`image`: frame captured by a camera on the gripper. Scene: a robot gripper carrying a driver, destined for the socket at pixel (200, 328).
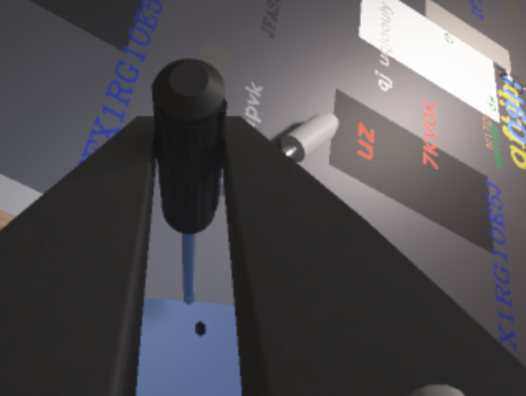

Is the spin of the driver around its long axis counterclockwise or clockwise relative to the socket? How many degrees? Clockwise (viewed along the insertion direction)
Hard to tell from this view: probably between 12 deg clockwise and 28 deg counterclockwise. I'd look again from closer, or from another side.

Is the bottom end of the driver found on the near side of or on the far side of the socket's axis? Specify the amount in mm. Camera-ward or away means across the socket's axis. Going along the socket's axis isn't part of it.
8.5 mm to the near side

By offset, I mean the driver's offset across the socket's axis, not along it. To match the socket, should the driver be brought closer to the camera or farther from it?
Farther

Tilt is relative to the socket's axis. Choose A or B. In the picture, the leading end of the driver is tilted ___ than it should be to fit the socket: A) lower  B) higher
A

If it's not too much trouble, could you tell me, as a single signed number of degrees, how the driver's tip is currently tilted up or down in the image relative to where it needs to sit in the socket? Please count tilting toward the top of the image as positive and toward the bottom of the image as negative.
-14°

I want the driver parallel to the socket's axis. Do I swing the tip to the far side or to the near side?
near side

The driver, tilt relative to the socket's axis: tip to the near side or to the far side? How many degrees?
28 deg to the far side

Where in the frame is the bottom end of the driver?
(188, 299)

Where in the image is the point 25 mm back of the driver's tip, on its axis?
(189, 274)

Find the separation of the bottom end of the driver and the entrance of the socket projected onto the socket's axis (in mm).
10.7

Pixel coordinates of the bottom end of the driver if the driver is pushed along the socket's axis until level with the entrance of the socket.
(173, 303)
